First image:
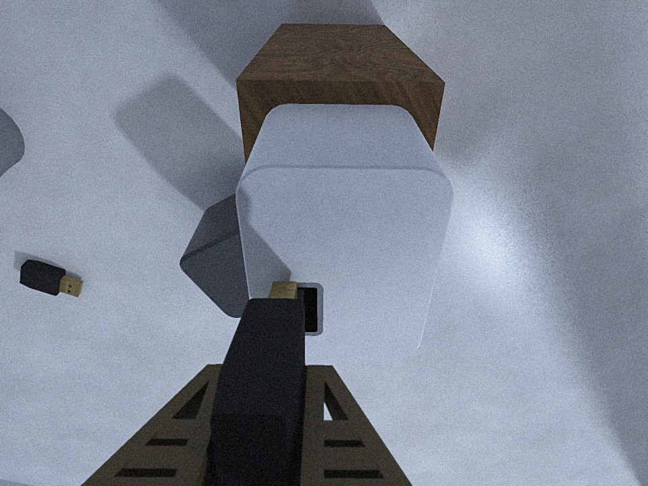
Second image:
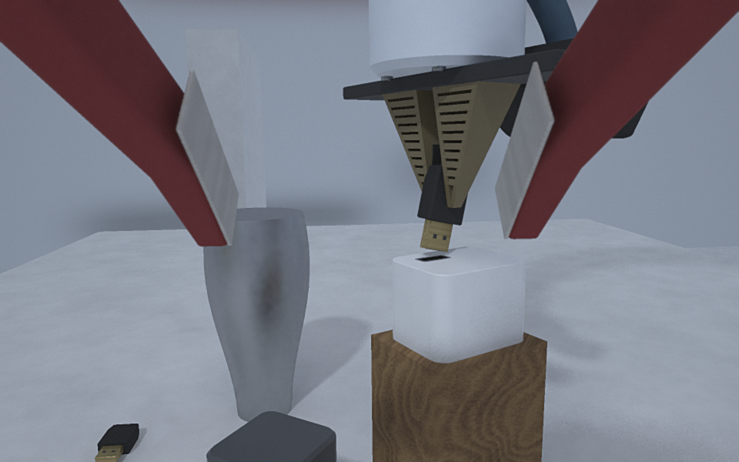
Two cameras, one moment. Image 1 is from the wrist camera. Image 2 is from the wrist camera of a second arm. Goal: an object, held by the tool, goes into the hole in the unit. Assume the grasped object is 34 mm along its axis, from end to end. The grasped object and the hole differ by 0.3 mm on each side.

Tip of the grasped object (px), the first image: (285, 308)
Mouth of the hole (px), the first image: (304, 310)
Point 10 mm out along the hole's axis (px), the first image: (302, 350)
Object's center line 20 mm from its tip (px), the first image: (270, 381)
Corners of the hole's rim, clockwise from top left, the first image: (291, 287), (317, 287), (317, 332), (293, 331)
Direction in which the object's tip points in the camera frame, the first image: [0.01, -0.36, 0.93]
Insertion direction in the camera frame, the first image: [0.00, -0.58, 0.82]
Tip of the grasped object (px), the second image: (433, 249)
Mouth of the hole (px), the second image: (433, 258)
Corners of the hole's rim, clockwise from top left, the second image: (417, 259), (441, 255), (448, 257), (424, 261)
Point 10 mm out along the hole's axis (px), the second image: (433, 234)
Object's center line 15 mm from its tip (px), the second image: (440, 214)
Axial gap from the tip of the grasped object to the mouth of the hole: 0.3 cm
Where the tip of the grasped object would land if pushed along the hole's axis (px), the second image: (433, 255)
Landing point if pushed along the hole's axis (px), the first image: (286, 299)

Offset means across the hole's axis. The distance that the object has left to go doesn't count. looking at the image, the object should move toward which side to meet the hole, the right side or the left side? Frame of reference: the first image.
the right side

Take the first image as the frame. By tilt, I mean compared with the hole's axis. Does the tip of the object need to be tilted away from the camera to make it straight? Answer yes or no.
no

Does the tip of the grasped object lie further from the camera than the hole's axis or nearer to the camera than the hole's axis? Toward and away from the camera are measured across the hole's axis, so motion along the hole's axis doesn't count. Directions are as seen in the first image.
Nearer

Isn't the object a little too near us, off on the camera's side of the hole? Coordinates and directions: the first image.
Yes

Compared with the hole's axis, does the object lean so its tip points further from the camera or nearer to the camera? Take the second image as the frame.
Nearer

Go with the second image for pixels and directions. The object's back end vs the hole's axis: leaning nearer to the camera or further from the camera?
Further
